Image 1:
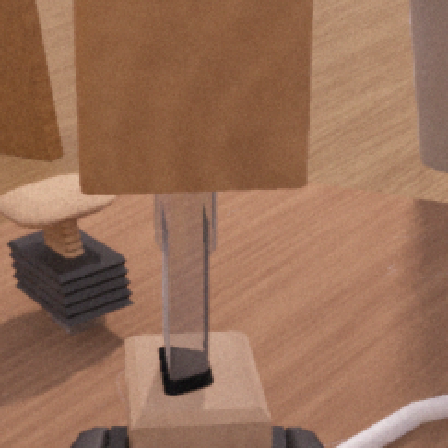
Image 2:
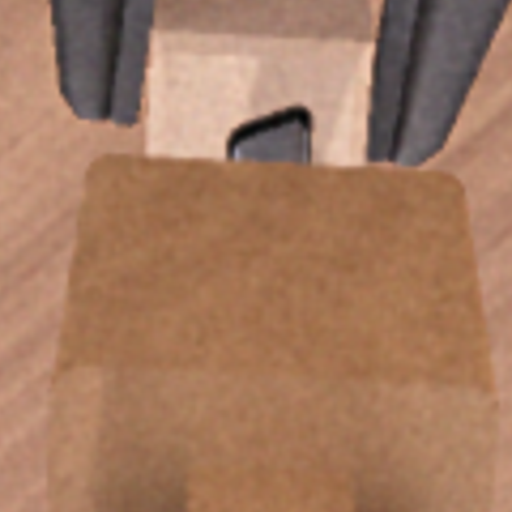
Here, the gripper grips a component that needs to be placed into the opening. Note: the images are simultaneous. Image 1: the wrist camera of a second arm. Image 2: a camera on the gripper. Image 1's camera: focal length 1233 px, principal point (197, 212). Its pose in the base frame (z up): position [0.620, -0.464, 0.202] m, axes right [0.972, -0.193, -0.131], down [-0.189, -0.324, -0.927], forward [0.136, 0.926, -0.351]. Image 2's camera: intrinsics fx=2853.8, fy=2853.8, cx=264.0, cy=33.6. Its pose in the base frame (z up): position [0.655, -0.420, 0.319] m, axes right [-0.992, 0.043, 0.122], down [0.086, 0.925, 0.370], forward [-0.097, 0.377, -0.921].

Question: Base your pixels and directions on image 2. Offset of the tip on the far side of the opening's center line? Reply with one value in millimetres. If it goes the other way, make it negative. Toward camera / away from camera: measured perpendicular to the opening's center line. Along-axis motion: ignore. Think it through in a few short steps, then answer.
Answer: Image 2: tip at (266, 191), opening at (266, 185)
Image 1: tip at (186, 357), opening at (185, 369)
Let g be the gap along the axis, d the offset away from image 2's camera, and s the offset to the right in image 2
s ≈ 0.0 mm
In image 2 it looks 0.5 mm out along the axis: 0.39 g + 0.92 d = 0.5
In image 1 it looks 1.4 mm out along the axis: 0.88 g + 0.48 d - 0.06 s = 1.4
Solving: g = 1.7 mm, d = -0.2 mm
Answer: -0.2

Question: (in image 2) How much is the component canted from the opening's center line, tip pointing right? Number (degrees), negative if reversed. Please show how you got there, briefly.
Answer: Tip at (266, 191)
30 mm back along its center line: (264, 381)
If it were straight, that would be at (263, 382)
The difference has a component of 1.6 px right
At about 16.02 px/mm, that's 1.6 / 16.02 = 0.1 mm
Its back end leans asin(0.1 / 30) = 0° that way
Answer: 0

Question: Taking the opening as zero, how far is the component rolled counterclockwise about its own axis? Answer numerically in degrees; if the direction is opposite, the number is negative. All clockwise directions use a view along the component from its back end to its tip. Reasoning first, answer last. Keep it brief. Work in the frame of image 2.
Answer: Across its tip, its midline runs from (235, 190) to (298, 193)
Matched to the opening, that would run from (235, 190) to (298, 193)
So it's rolled about 0°
Answer: 0

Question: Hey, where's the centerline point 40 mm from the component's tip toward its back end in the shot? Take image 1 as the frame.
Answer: (184, 30)

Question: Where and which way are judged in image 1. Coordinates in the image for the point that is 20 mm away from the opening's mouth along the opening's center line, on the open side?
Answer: (185, 215)

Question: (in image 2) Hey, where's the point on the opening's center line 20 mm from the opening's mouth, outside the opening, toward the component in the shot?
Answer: (264, 303)

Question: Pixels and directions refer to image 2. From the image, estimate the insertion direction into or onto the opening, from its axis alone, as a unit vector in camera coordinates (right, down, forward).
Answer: [0.01, -0.34, 0.94]

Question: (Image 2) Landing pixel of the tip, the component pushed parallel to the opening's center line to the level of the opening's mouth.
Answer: (266, 182)

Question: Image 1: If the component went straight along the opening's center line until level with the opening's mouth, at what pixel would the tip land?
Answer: (186, 369)

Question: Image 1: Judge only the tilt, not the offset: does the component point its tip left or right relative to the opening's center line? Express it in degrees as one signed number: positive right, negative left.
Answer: 0

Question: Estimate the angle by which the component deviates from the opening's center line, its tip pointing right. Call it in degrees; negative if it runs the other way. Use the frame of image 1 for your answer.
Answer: 0
